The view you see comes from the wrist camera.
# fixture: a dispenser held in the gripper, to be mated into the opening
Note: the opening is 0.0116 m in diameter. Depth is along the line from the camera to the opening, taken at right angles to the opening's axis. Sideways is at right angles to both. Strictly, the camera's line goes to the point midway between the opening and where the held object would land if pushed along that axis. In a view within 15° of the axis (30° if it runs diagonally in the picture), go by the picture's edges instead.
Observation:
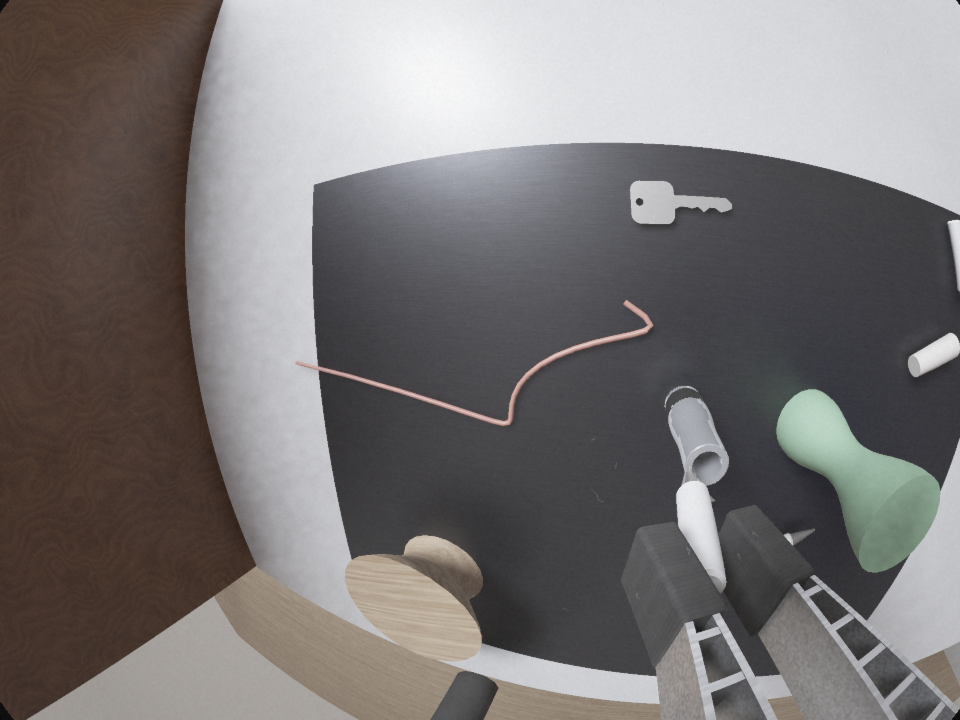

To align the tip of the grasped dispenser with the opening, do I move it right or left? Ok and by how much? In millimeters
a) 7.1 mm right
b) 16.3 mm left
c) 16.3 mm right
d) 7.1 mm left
a
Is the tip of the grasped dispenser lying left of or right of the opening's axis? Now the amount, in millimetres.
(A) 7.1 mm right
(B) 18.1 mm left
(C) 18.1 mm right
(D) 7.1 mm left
D
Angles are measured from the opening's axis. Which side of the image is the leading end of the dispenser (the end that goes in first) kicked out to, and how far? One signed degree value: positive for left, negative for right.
-1.5°
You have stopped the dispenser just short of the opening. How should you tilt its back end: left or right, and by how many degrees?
Right, 1.5°
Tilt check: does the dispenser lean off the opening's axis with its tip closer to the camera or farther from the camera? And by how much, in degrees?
2.9° farther
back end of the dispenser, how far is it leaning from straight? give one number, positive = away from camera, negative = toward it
-2.9°
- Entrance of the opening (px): (707, 465)
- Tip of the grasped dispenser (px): (687, 469)
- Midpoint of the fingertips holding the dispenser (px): (692, 544)
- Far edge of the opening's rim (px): (710, 478)
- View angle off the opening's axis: 30.5°
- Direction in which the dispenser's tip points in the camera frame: [0.41, -0.16, 0.90]
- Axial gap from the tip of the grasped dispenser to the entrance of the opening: 2.1 mm
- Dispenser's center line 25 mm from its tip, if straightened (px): (697, 509)
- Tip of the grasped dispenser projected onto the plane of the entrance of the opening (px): (687, 466)
